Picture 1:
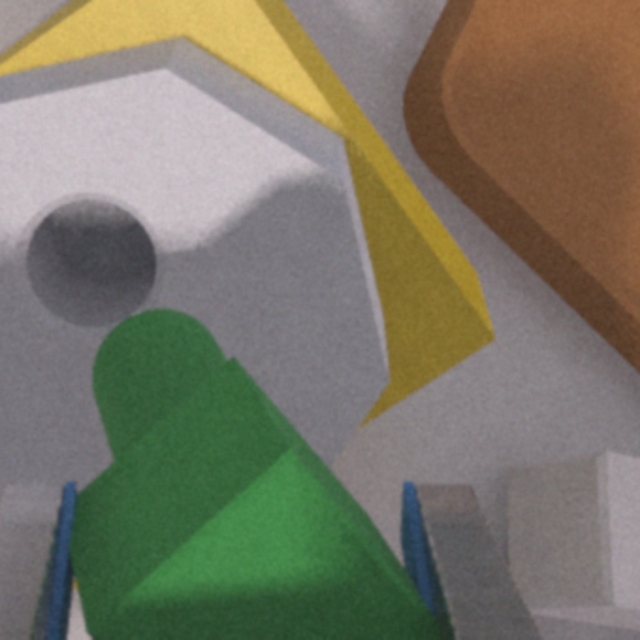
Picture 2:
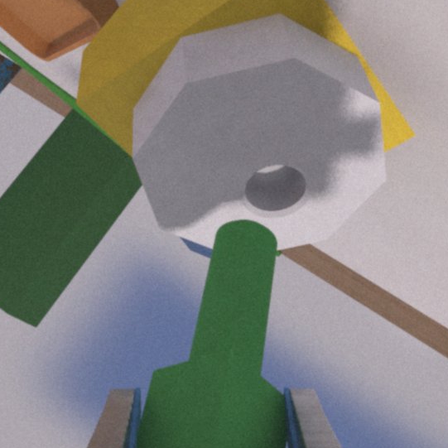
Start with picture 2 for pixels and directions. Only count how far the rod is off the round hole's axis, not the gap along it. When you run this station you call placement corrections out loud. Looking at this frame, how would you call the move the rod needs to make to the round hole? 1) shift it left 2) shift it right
2

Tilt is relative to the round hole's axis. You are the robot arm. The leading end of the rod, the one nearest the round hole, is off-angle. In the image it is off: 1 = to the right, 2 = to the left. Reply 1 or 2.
1

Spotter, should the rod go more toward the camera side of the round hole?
No

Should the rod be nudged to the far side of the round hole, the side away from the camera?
Yes

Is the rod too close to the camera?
Yes.
